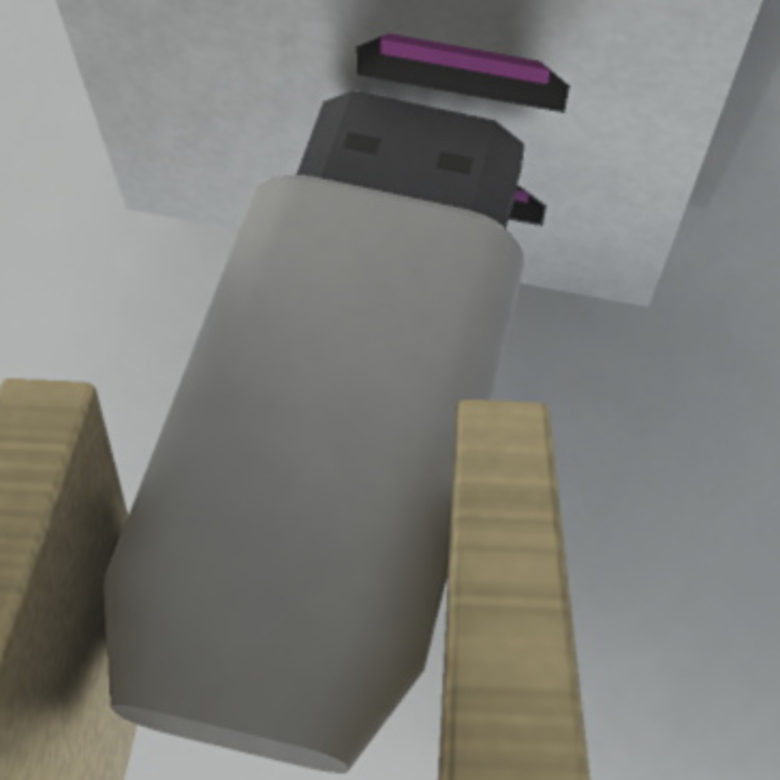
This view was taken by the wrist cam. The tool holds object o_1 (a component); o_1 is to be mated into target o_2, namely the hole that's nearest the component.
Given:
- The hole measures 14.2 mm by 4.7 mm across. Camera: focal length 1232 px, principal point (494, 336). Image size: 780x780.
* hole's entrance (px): (462, 71)
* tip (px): (424, 123)
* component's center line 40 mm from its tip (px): (238, 713)
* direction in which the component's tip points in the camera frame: [0.22, -0.85, 0.47]
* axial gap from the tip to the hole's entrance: 2 mm
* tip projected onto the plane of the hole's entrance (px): (429, 104)
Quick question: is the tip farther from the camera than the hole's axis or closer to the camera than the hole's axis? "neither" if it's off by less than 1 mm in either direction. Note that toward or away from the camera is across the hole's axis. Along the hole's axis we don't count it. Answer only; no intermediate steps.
farther
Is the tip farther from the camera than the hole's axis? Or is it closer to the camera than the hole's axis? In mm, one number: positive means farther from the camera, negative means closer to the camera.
4
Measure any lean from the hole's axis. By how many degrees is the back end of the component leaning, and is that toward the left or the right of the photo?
3°, toward the left.
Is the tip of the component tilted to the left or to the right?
The tip is tilted to the right.
